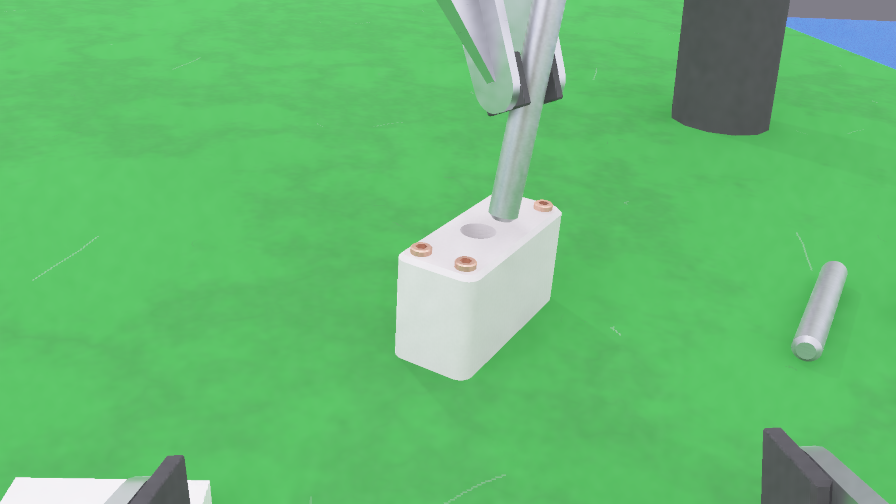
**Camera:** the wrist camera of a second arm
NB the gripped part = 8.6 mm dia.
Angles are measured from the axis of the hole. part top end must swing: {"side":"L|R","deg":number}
{"side":"L","deg":6}
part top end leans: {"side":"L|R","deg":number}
{"side":"R","deg":6}
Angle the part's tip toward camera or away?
away
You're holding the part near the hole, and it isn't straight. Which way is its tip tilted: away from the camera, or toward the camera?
toward
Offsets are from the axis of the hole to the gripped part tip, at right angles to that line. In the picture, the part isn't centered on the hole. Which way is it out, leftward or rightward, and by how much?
Rightward, 6 mm
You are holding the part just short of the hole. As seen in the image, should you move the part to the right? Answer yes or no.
No
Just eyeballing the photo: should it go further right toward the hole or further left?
It should go further left.
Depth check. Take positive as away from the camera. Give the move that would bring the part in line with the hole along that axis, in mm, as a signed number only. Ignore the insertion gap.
+2
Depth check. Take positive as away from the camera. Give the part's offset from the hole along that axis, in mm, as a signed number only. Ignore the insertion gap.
-2
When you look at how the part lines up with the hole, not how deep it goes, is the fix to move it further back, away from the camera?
Yes
